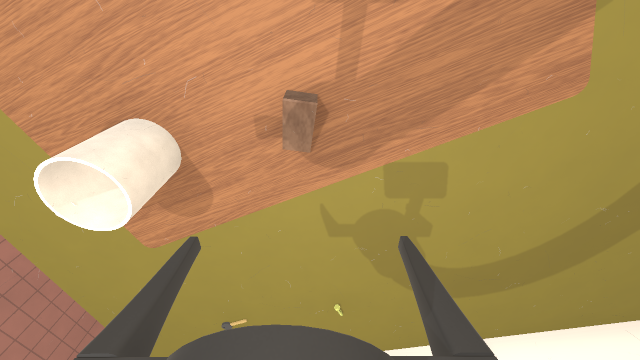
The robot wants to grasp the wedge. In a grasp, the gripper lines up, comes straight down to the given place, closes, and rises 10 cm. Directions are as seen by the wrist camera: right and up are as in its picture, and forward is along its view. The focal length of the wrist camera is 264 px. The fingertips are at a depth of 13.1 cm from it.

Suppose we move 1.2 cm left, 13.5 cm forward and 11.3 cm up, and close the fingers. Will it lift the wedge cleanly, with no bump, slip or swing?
Yes

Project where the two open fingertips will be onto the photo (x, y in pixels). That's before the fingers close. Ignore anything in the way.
(248, 98) and (347, 98)

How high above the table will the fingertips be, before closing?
1.1 cm

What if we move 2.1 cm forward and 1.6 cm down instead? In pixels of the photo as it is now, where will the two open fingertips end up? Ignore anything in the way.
(216, 260) and (388, 260)

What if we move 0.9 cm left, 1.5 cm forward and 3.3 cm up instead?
(196, 176) and (375, 176)
